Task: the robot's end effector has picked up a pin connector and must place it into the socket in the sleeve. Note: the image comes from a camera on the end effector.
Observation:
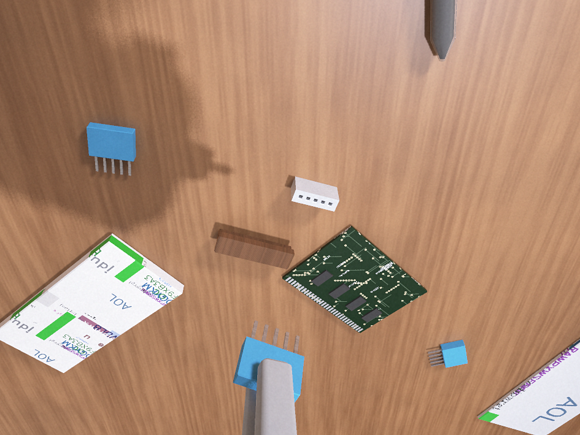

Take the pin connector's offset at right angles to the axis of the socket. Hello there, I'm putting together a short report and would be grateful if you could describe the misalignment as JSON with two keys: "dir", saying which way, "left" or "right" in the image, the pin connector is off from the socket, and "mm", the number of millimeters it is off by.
{"dir": "left", "mm": 17.1}

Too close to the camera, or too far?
Too close.

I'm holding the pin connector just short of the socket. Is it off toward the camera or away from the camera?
It's off toward the camera.

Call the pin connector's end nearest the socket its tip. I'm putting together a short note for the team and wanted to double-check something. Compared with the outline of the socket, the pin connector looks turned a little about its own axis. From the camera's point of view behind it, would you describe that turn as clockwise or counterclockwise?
Clockwise

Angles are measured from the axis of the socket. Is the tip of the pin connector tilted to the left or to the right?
The tip is tilted to the right.

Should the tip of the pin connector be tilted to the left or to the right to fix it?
The tip should be tilted to the left.
